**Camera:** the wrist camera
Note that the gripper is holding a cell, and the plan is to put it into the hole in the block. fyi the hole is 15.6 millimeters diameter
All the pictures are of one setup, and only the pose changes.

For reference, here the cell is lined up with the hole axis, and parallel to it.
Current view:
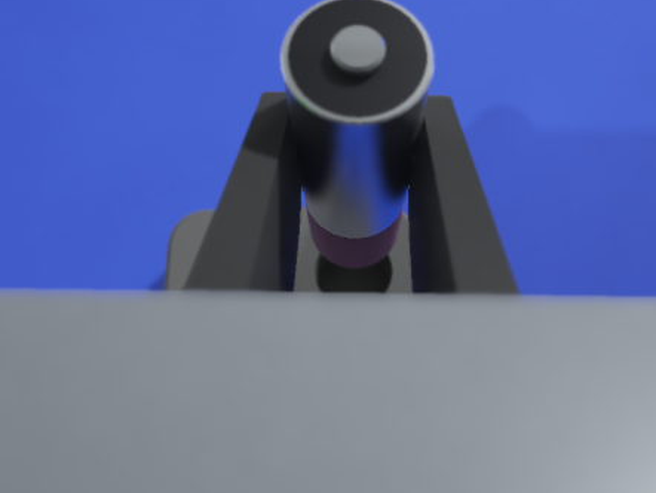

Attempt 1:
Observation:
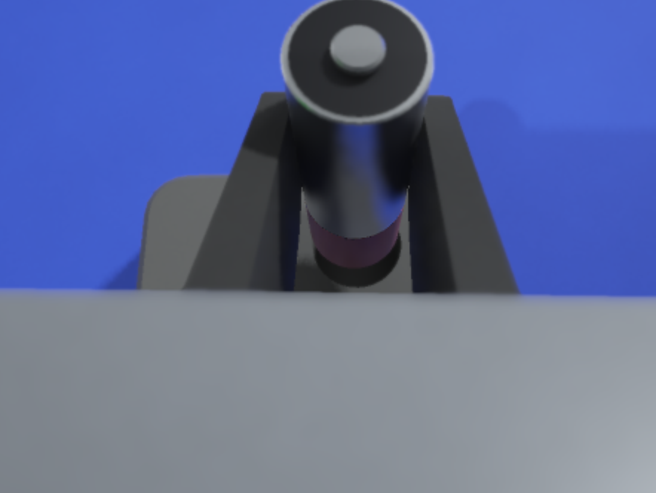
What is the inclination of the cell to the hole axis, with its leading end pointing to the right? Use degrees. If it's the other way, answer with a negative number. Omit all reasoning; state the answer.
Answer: 0
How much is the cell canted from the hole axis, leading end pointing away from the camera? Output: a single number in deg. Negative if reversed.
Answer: 0
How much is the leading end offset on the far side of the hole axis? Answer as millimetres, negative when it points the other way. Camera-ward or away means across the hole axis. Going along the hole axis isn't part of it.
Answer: -0.1
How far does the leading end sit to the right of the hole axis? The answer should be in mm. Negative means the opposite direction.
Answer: -0.5
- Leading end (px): (354, 225)
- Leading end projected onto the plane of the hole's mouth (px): (354, 243)

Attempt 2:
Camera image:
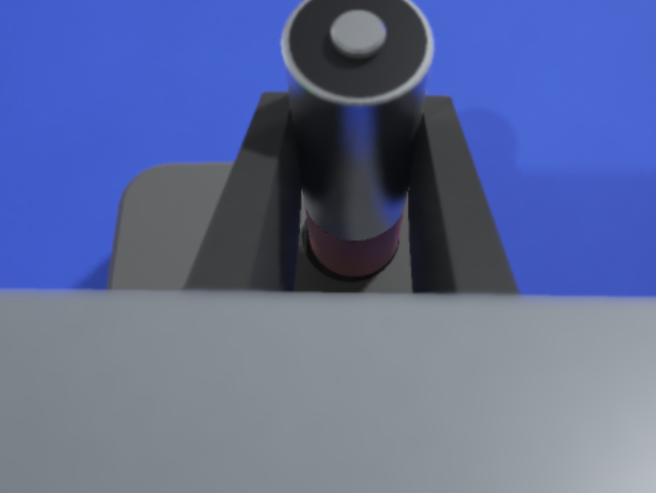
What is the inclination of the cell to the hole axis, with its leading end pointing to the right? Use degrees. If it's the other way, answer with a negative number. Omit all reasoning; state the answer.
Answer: 0
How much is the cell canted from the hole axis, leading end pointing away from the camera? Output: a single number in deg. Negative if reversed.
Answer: 0
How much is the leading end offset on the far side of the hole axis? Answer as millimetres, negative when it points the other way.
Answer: 0.1
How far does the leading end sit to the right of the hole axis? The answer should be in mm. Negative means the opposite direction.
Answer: 0.5
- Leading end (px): (354, 234)
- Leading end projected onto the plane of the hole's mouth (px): (354, 234)

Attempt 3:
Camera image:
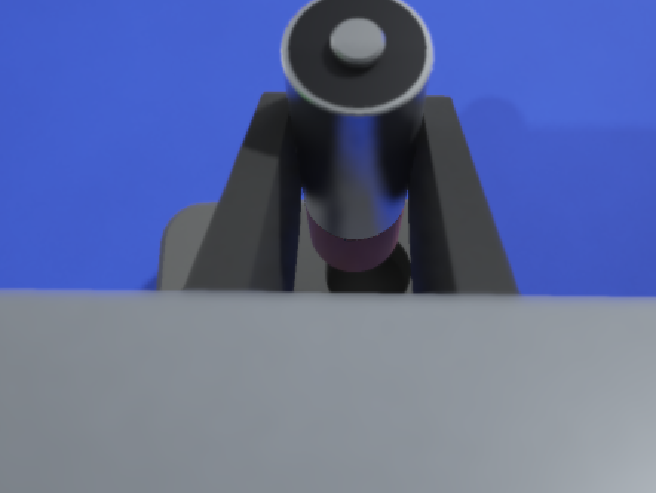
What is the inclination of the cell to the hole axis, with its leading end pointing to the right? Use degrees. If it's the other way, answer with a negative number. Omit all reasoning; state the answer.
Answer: 0
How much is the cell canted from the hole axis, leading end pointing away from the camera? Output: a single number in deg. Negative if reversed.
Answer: -2
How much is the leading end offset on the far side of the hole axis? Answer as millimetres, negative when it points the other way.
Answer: 2.6
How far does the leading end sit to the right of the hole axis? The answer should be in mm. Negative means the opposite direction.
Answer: -2.7
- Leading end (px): (354, 229)
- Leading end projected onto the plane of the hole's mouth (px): (354, 255)

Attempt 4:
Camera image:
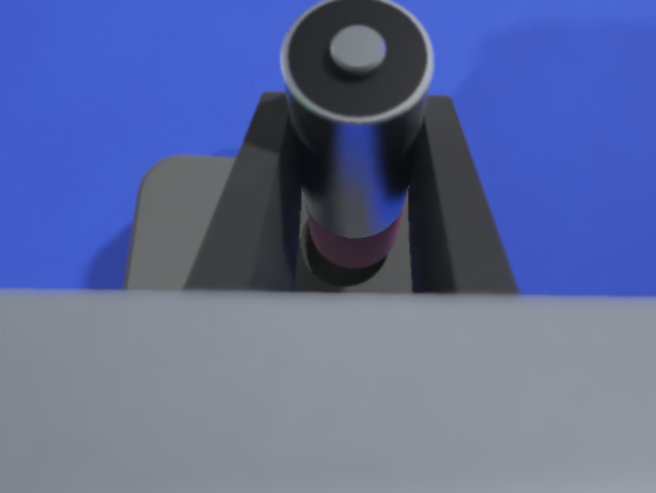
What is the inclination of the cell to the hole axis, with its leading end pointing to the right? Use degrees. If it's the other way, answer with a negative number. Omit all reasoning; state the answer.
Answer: -1
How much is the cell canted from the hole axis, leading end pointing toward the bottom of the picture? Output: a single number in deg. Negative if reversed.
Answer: 9
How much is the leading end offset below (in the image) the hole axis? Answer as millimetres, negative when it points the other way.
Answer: -1.2
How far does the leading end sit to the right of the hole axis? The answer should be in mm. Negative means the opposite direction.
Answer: 1.8
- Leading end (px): (354, 225)
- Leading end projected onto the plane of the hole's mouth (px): (355, 234)

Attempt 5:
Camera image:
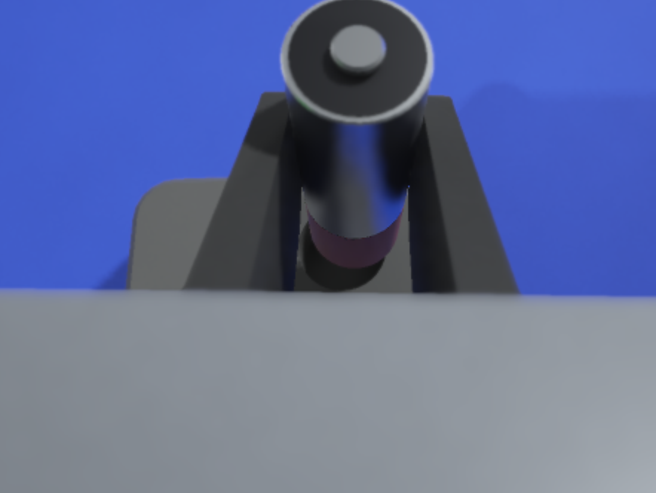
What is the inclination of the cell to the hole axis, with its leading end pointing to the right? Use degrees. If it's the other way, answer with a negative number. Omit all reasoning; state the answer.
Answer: -2
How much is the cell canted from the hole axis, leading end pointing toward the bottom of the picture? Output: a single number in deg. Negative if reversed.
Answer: 2
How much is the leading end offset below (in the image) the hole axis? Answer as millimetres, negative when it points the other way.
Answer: -0.7
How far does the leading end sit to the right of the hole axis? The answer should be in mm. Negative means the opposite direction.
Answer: 2.4
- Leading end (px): (354, 225)
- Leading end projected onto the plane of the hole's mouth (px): (356, 243)

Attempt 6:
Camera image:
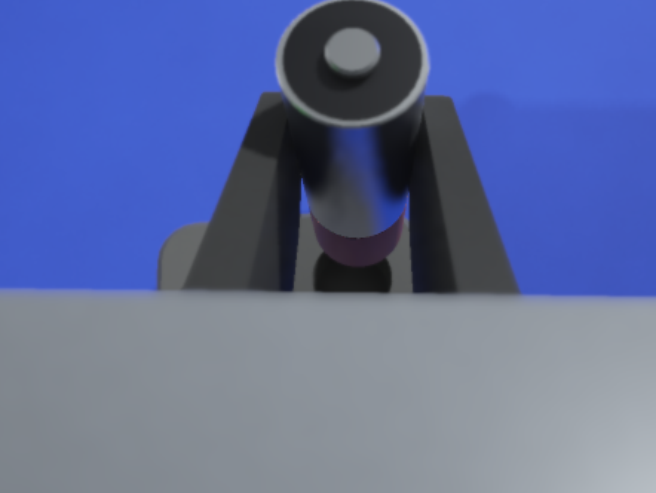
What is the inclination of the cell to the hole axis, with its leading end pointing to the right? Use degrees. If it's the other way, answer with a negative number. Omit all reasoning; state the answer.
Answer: 1
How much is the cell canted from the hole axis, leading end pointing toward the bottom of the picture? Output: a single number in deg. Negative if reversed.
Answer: 0
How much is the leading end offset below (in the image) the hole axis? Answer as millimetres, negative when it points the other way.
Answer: -2.9
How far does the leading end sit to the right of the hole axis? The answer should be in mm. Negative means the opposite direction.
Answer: 0.9
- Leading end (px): (358, 224)
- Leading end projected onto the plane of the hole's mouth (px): (356, 263)

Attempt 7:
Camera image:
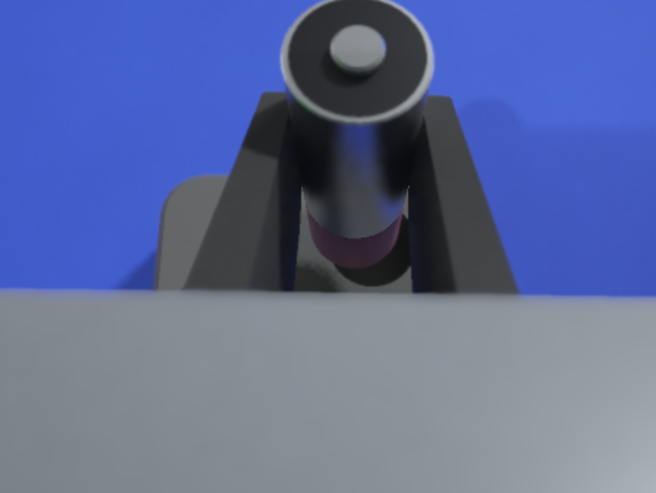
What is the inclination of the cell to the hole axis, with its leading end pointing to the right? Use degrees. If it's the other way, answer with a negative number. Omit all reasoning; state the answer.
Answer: 0
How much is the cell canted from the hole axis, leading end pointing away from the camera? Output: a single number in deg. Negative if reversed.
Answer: 0
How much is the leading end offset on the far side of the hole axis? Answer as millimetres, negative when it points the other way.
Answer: -0.5
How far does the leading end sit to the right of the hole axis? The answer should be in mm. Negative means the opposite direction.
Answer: -3.2
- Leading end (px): (354, 225)
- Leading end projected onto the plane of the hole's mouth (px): (354, 244)
